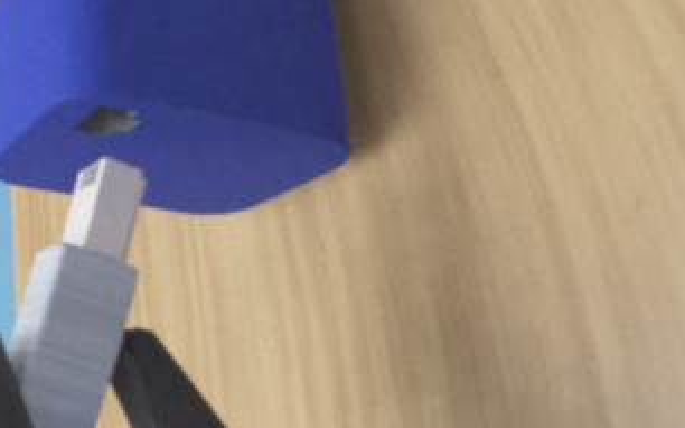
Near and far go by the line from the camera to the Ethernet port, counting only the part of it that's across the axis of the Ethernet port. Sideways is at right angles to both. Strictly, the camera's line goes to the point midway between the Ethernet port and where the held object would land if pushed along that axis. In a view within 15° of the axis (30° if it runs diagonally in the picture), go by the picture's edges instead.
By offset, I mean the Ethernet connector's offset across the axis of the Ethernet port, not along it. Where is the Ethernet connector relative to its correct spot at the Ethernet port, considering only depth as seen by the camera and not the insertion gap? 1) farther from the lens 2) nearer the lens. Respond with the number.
2
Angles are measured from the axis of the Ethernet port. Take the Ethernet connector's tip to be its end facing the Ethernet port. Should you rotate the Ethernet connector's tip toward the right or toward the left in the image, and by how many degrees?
Toward the left, 13°
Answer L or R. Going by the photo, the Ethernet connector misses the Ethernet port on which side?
R
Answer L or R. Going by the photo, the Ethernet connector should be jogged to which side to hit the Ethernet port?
L
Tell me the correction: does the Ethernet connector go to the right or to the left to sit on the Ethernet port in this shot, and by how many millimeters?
To the left, 1 millimeter
